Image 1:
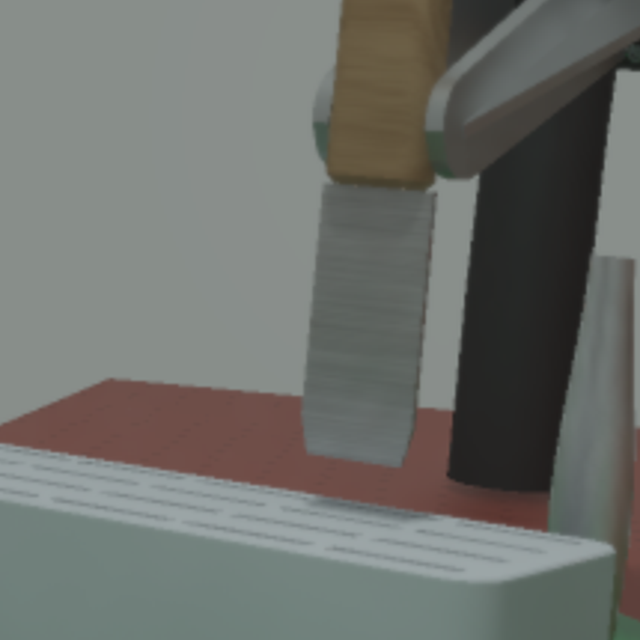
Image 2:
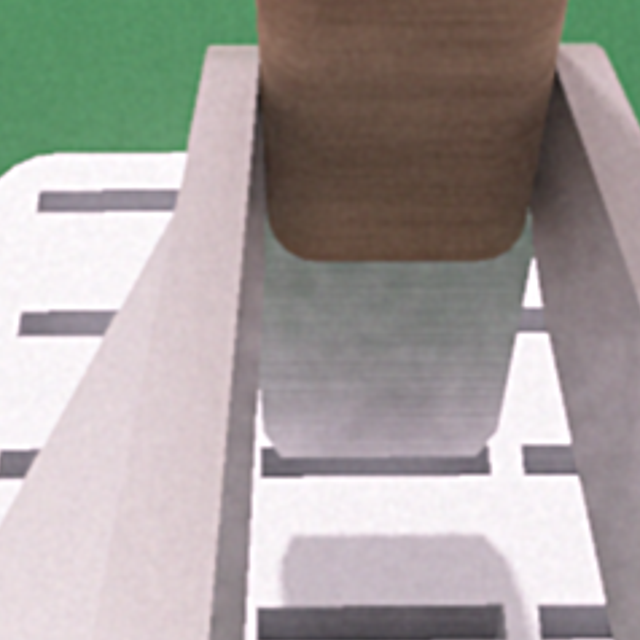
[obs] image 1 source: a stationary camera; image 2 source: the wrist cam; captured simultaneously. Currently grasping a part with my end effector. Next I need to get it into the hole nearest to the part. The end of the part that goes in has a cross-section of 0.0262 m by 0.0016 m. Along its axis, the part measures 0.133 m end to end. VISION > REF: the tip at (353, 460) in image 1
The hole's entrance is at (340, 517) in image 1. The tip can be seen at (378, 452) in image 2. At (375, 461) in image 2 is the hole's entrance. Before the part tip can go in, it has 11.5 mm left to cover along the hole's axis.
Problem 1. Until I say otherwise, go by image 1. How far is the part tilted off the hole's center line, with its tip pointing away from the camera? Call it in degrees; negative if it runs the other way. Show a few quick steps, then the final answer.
If it were straight, the part would be seen about 83° from end-on
It's seen about 83° from end-on
Its upper end leans 83 - 83 = 0°
Answer: 0

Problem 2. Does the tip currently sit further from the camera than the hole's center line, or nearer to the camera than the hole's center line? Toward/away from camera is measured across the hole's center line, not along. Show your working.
Image 1: tip at (353, 460), hole at (340, 517)
Image 2: tip at (378, 452), hole at (375, 461)
Let g be the gap along the axis, d the offset away from image 1's camera, and s the offset to the right in image 1
s ≈ 1.7 mm
In image 1 it looks 11.8 mm out along the axis: 0.99 g + 0.14 d = 11.8
In image 2 it looks 0.9 mm out along the axis: 0.35 g - 0.77 d - 0.54 s = 0.9
Solving: g = 11.5 mm, d = 2.9 mm
Answer: further

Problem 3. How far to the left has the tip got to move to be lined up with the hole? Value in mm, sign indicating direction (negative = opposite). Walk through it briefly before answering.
Tip at (353, 460), hole at (340, 517)
Gap along the axis ≈ 11.5 mm
Pushed straight in, it lands at (348, 516)
Its miss has a component of 8.3 px to the right
Scale that way ≈ 4.9 px/mm
Offset = 8.3 / 4.9 = 1.7 mm
Answer: 1.7

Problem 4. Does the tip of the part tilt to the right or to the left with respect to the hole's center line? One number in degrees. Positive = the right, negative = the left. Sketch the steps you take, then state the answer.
Tip at (353, 460)
50 mm back along its center line: (376, 217)
If it were straight, that would be at (376, 217)
The difference has a component of 0.0 px to the right
At about 4.86 px/mm, that's 0.0 / 4.86 = 0.0 mm
Its upper end leans asin(0.0 / 50) = 0° that way
Answer: 0
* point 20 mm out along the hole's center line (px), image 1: (349, 419)
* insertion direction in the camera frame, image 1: [-0.09, 0.99, -0.04]
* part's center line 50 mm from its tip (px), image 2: (392, 234)
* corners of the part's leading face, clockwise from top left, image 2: (283, 449), (473, 448), (473, 455), (283, 457)
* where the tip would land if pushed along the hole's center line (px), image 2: (375, 490)
